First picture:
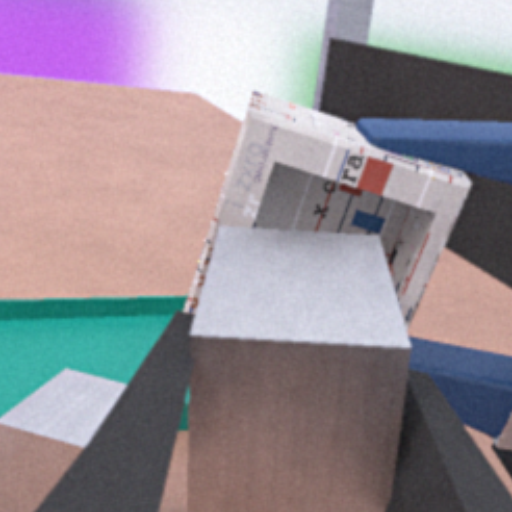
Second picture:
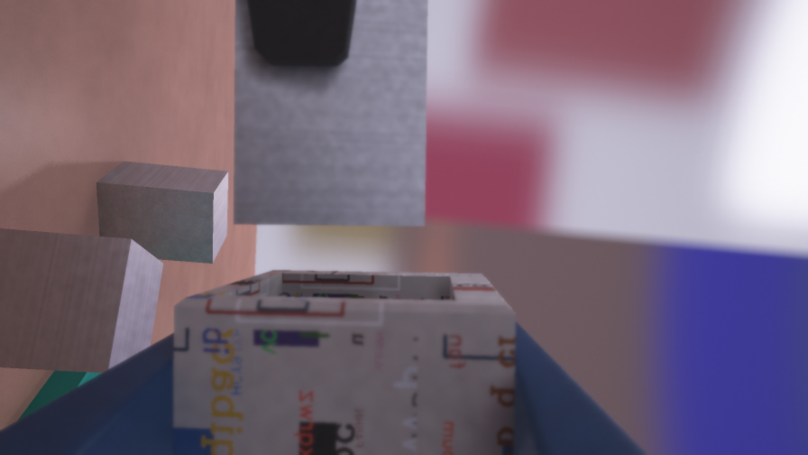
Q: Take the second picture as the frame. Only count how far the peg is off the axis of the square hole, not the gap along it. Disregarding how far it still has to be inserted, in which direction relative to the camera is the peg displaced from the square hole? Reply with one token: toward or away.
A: away

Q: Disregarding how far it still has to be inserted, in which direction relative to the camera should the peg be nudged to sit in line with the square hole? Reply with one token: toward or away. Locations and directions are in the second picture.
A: toward

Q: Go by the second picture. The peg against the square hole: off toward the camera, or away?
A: away

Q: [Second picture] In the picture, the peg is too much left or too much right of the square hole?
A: Too much left
